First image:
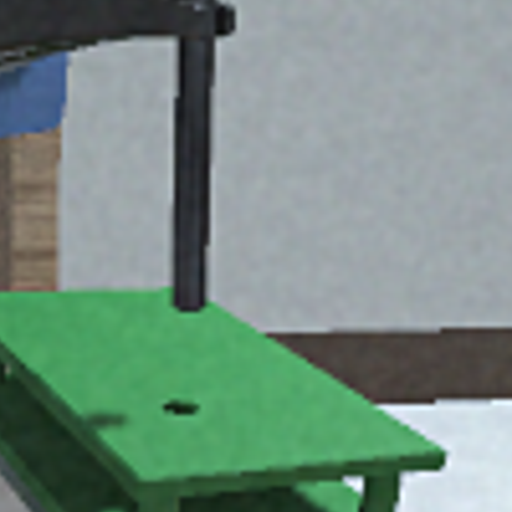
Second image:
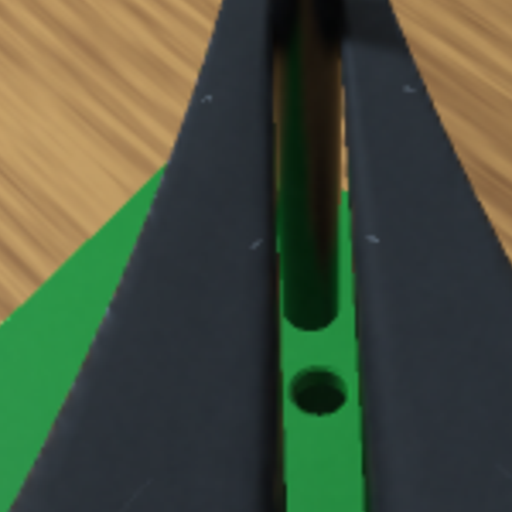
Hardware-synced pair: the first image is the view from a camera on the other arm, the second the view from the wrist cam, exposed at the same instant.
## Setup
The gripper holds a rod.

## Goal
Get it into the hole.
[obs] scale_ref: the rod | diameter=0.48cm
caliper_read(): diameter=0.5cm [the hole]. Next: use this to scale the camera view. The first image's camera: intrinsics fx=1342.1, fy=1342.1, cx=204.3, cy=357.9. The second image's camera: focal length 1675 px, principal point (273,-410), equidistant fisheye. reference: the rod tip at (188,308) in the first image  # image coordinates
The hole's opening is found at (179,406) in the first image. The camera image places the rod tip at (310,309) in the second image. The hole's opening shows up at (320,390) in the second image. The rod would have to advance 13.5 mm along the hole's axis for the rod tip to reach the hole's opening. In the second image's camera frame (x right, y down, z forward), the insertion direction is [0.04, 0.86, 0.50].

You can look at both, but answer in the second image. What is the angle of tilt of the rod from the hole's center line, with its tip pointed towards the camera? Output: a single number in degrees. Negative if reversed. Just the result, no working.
-4.1

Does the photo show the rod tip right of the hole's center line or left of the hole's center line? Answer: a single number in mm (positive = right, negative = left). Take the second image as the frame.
-0.5

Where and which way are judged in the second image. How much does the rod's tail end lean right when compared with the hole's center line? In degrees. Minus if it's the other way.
0.9

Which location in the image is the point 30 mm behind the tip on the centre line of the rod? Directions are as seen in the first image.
(195,74)

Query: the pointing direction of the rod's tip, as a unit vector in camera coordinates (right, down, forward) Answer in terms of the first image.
[-0.03, 0.96, 0.29]

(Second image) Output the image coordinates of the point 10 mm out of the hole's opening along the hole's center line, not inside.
(317,329)

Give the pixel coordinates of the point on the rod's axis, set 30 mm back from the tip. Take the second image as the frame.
(307,89)

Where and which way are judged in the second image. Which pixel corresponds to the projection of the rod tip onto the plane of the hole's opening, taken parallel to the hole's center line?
(314,393)

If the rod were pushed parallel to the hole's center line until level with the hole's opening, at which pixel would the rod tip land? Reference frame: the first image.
(178,405)
